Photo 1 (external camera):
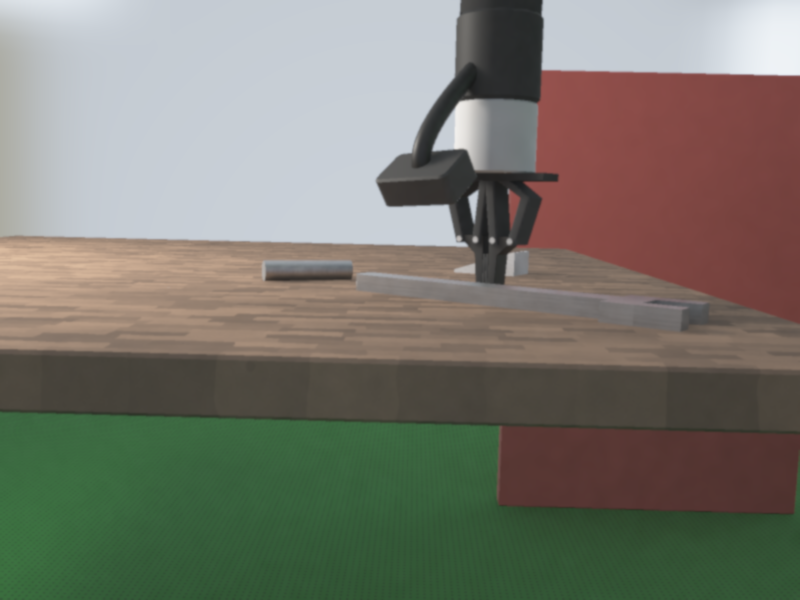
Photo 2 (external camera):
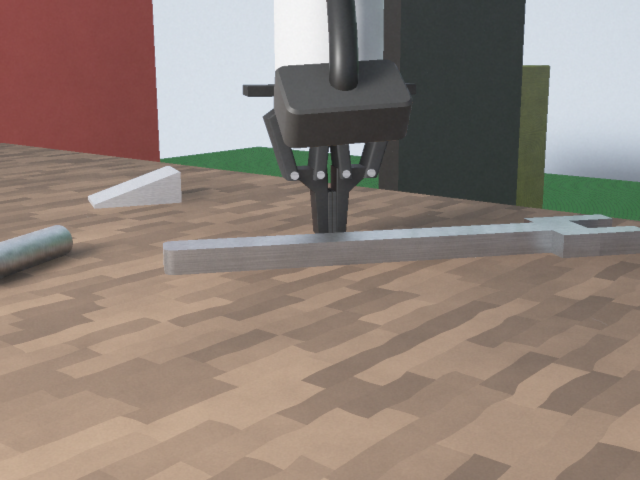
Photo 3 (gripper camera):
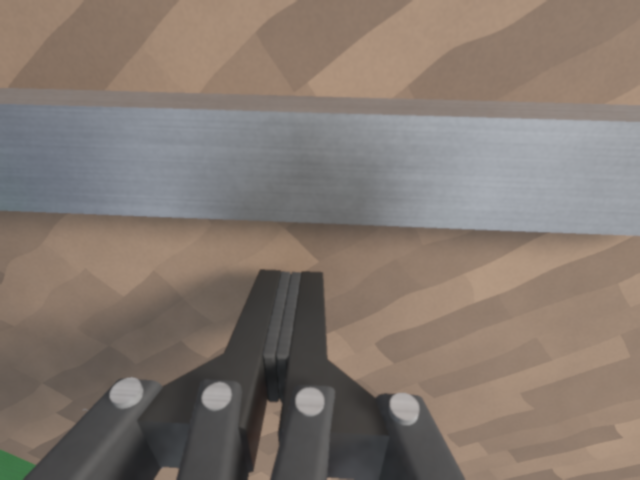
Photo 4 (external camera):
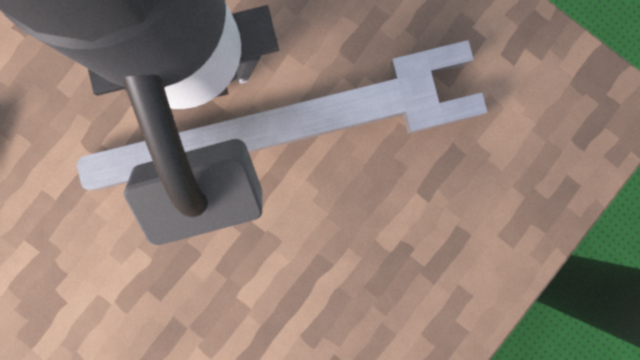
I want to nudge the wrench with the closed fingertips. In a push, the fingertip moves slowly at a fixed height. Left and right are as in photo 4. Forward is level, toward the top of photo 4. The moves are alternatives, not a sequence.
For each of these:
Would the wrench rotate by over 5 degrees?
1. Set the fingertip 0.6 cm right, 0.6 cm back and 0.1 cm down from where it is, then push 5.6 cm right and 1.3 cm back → No
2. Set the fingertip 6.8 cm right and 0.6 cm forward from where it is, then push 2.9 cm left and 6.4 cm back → No
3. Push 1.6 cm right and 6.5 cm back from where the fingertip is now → Yes
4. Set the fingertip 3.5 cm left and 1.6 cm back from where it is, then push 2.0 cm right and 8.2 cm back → Yes
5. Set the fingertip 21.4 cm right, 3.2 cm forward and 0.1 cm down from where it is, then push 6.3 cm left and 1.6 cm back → No
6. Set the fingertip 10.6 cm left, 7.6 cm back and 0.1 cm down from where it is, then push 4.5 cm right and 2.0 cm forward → No
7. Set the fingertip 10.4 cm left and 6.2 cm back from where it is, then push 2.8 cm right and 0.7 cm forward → No
